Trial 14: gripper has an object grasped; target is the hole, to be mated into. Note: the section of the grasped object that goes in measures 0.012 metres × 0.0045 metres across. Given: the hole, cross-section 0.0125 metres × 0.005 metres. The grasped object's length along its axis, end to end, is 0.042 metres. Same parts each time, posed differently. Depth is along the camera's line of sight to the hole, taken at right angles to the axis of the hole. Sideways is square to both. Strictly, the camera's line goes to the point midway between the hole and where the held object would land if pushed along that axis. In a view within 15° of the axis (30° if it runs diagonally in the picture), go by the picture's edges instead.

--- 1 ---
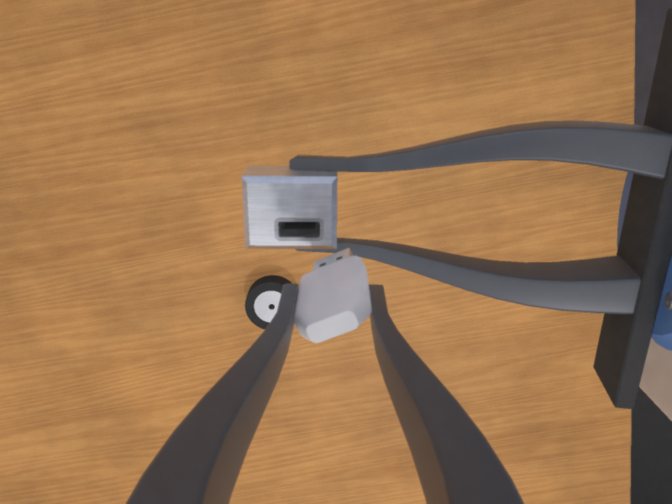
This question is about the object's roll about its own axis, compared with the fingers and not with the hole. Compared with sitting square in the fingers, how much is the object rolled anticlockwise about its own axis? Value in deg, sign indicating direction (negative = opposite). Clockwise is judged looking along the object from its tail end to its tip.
23
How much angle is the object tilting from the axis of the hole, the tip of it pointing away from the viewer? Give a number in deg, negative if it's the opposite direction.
0
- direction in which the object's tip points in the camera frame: [0.01, -0.36, 0.93]

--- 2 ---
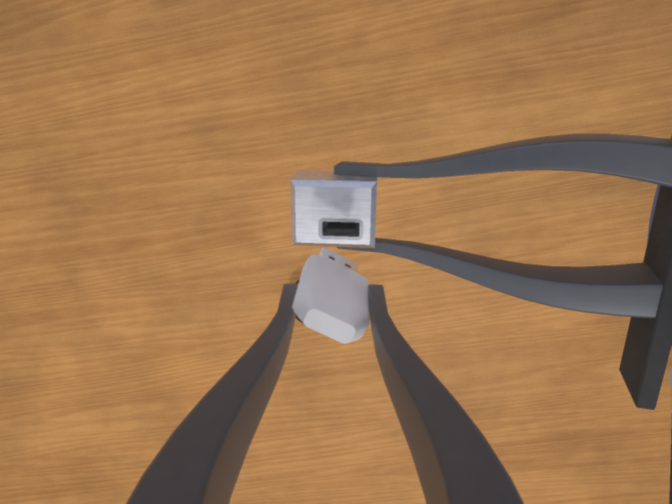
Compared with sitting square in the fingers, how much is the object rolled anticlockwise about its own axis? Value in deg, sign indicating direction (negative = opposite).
-26
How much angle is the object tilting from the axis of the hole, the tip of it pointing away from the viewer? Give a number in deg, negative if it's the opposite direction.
0
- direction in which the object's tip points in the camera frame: [0.05, -0.35, 0.94]

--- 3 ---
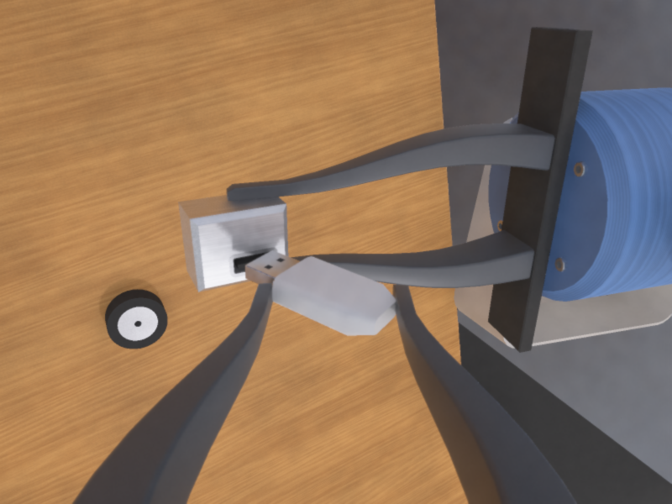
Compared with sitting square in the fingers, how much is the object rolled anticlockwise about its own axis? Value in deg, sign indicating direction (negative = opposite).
-7
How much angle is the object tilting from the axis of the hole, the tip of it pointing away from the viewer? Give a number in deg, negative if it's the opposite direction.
-21
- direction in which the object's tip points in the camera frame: [-0.83, -0.32, 0.46]

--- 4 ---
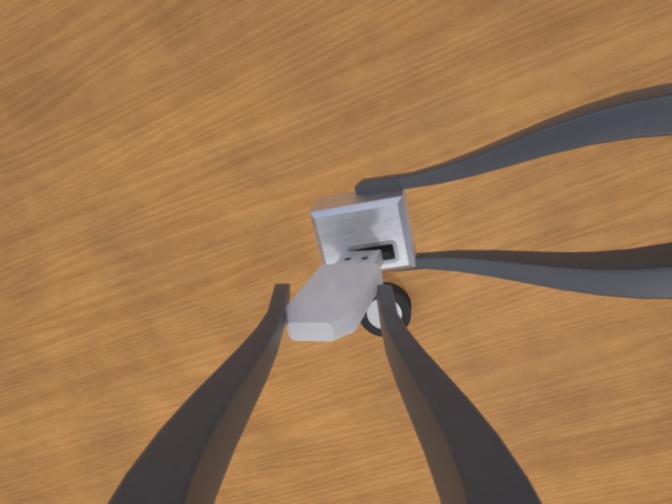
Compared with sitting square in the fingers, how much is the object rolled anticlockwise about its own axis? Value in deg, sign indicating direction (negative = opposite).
13
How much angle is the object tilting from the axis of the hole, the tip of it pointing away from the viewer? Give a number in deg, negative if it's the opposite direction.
-5
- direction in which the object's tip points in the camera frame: [0.34, -0.42, 0.84]

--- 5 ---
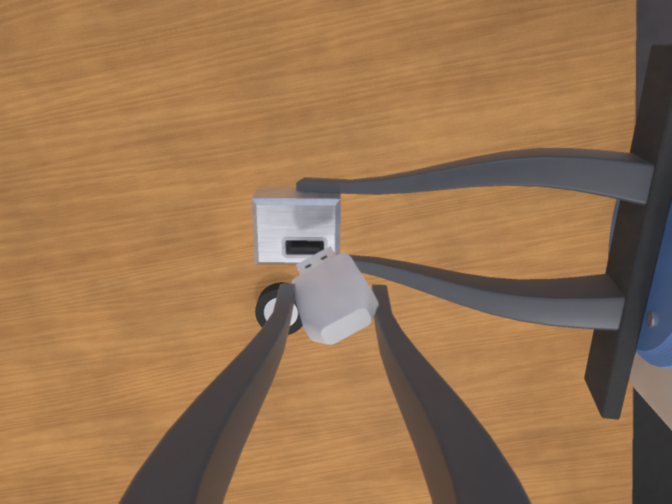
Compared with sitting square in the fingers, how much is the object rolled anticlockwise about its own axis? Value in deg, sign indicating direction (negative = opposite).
26
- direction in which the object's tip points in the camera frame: [-0.20, -0.35, 0.91]

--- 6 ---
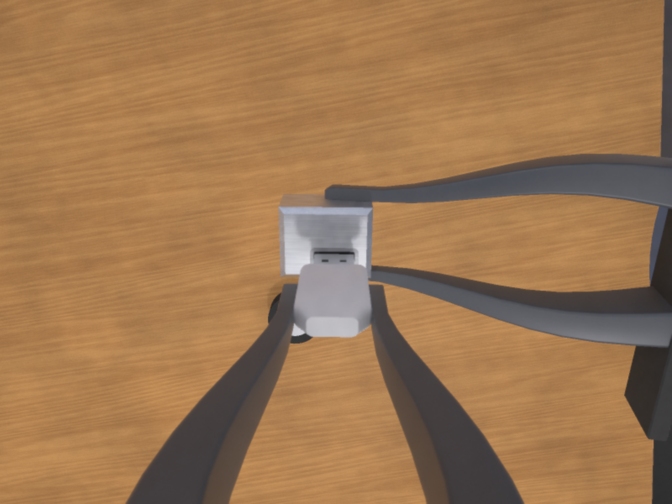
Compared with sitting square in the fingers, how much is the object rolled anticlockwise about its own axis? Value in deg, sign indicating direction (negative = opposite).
0
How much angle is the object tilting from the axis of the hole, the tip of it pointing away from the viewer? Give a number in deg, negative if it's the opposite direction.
0
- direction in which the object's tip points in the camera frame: [0.01, -0.36, 0.93]

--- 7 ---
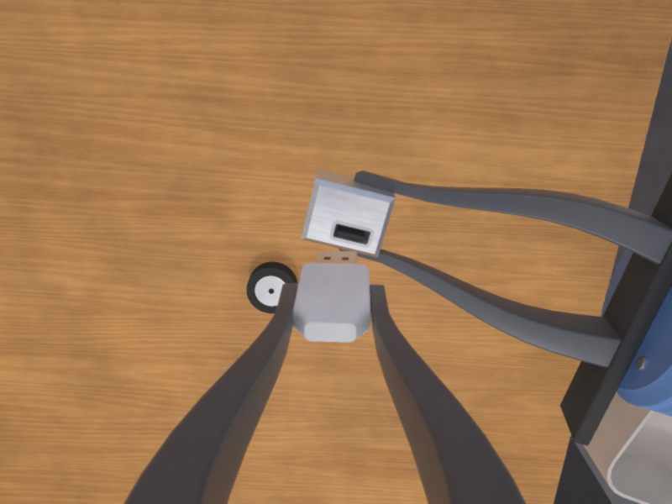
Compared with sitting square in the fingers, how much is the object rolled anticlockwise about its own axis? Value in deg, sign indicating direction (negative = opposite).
0
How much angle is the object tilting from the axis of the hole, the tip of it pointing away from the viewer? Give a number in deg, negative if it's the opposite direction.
-3
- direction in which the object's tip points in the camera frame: [0.04, -0.41, 0.91]

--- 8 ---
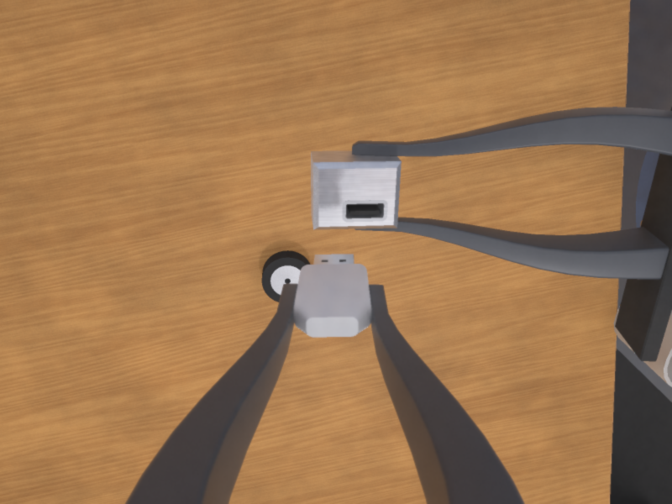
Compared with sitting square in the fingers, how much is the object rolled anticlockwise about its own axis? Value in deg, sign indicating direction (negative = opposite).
2
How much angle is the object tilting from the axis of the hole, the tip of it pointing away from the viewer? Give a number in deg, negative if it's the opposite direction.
5
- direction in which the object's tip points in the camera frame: [0.01, -0.36, 0.93]
